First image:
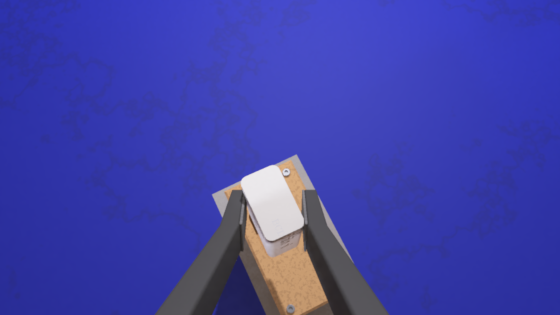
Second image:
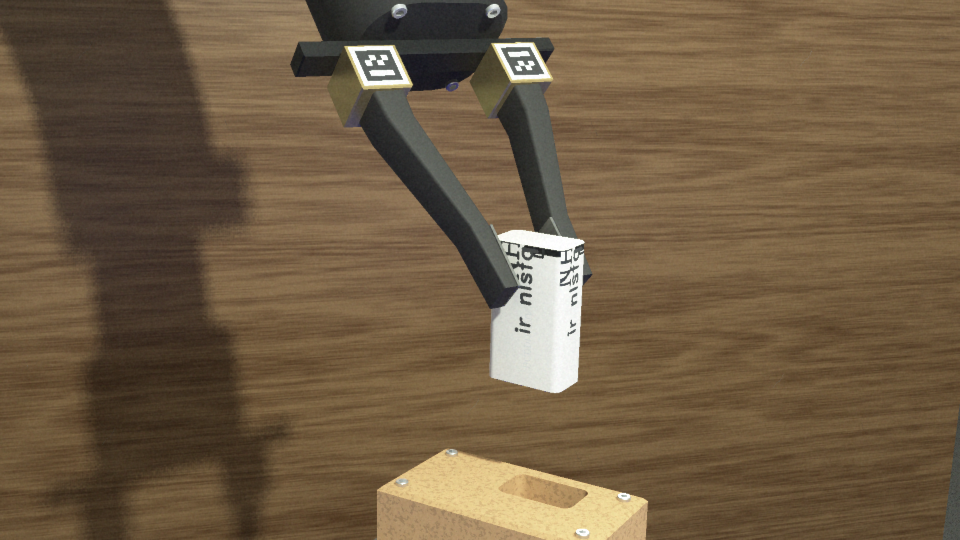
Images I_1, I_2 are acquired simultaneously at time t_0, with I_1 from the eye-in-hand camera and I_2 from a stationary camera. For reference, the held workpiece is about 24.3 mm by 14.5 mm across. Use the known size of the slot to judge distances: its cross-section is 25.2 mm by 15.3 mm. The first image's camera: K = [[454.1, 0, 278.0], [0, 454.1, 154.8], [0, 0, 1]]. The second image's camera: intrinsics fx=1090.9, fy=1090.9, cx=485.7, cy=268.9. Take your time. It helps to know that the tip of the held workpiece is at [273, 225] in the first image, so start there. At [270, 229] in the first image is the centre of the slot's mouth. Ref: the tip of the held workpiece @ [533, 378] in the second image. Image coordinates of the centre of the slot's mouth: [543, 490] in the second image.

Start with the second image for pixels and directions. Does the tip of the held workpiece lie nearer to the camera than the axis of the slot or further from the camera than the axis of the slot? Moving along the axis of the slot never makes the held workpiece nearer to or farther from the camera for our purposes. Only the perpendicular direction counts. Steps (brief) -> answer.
Tip at [533, 378], slot at [543, 490]
Gap along the axis ≈ 35.3 mm
Pushed straight in, it lands at [529, 488]
Its miss has a component of 2.1 px further from the camera
Scale that way ≈ 1.38 px/mm
Offset = 2.1 / 1.38 = 1.5 mm
Answer: further
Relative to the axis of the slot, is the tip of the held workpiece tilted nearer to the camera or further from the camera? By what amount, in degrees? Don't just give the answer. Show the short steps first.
If it were straight, the held workpiece would be seen about 71° from end-on
It's seen about 69° from end-on
Its tail end leans 71 - 69 = 2° nearer to the camera, so its tip points further from the camera
Answer: further, 2 degrees
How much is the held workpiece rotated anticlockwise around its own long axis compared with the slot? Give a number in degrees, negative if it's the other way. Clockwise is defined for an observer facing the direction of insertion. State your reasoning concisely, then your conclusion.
Across its tip, its midline runs from [498, 369] to [569, 387]
Matched to the slot, that would run from [498, 370] to [569, 386]
So it's rolled about 1° clockwise
Answer: -1
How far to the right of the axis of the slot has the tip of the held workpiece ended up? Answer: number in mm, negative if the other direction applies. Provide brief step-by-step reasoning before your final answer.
Tip at [533, 378], slot at [543, 490]
Gap along the axis ≈ 35.3 mm
Pushed straight in, it lands at [529, 488]
Its miss has a component of 13.5 px to the left
Scale that way ≈ 3.28 px/mm
Offset = 13.5 / 3.28 = 4.1 mm
Answer: -4.1
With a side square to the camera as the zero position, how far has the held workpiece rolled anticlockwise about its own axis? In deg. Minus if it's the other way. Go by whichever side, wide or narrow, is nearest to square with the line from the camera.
-29
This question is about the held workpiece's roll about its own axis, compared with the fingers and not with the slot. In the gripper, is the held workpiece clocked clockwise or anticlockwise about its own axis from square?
anticlockwise
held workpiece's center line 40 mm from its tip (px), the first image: [272, 204]
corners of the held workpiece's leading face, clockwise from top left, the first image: [246, 207], [277, 193], [301, 244], [269, 259]
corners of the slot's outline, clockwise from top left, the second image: [494, 489], [519, 472], [591, 491], [568, 510]
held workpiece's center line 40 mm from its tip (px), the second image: [538, 248]
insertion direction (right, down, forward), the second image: [-0.02, 0.97, 0.23]
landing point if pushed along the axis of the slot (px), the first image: [275, 236]
